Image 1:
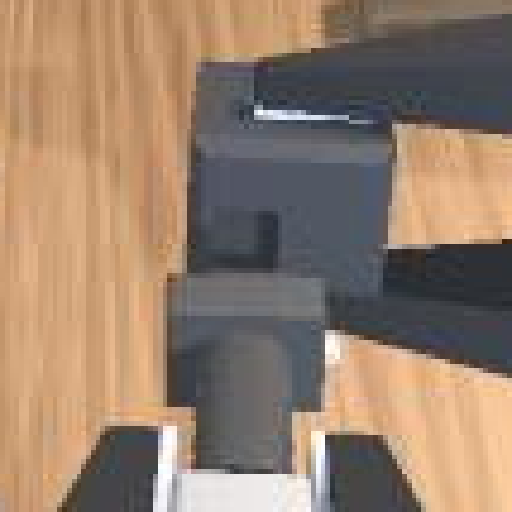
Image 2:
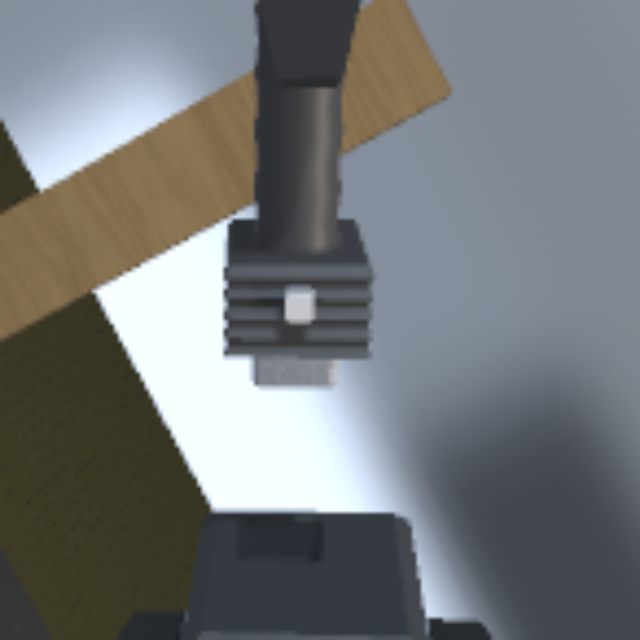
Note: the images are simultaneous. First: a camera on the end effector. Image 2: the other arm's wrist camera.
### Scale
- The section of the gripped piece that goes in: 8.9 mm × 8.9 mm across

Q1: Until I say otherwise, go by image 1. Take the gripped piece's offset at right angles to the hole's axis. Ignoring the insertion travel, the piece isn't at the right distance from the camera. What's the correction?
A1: Move it farther from the camera.
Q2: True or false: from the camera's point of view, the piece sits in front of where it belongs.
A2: True
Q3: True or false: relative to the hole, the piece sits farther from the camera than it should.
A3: False
